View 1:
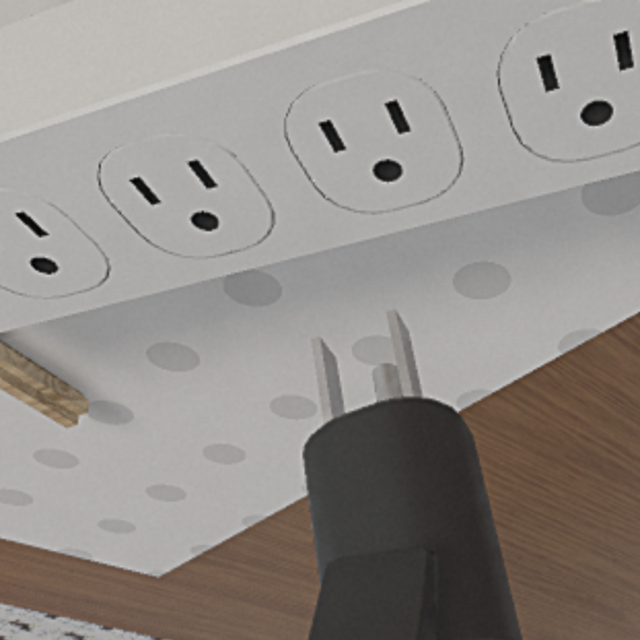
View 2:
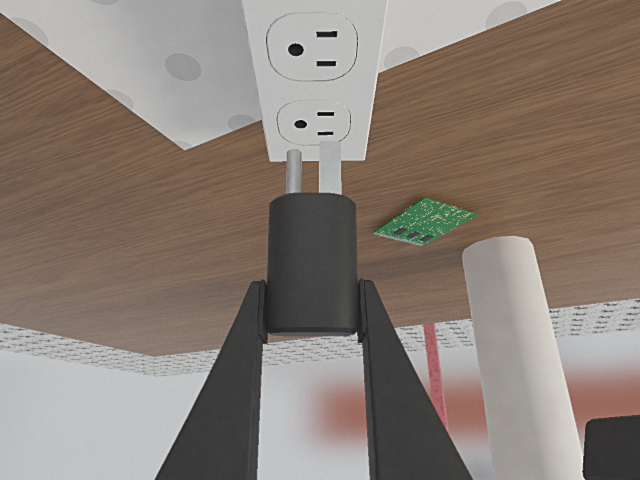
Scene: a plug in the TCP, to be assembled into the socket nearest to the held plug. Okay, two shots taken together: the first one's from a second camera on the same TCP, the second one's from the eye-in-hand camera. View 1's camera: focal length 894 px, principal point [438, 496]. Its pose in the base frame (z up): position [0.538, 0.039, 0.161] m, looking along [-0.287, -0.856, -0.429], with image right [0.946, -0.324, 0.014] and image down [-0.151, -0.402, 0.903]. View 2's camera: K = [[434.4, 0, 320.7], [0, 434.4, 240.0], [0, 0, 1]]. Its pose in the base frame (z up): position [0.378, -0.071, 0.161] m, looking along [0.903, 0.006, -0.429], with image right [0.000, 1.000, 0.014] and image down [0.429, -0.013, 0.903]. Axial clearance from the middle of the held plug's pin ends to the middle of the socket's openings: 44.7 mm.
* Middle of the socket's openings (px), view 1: [375, 148]
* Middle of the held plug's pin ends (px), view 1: [372, 350]
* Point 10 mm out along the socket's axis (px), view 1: [375, 189]
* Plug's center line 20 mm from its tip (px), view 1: [391, 455]
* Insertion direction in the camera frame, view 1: [-0.01, -0.90, 0.43]
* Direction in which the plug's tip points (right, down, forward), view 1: [-0.18, -0.87, 0.46]
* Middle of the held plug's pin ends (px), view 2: [313, 151]
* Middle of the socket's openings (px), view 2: [312, 49]
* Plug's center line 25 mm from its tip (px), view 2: [312, 227]
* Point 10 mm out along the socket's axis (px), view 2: [312, 70]
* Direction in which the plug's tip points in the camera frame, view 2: [0.00, -0.96, 0.26]
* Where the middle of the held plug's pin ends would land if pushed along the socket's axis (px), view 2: [312, 50]
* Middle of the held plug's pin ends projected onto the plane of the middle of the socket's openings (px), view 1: [376, 148]
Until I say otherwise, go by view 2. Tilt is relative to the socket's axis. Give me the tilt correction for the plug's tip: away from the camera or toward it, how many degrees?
Away from the camera, 10.2°
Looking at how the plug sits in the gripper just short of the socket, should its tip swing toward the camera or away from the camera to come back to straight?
Its tip should swing 10.2° away from the camera.
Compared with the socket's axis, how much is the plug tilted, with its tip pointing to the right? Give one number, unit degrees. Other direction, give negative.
+0.6
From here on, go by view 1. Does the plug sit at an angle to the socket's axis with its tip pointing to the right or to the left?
Left
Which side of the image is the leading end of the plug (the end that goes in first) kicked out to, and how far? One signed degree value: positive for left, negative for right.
9.6°
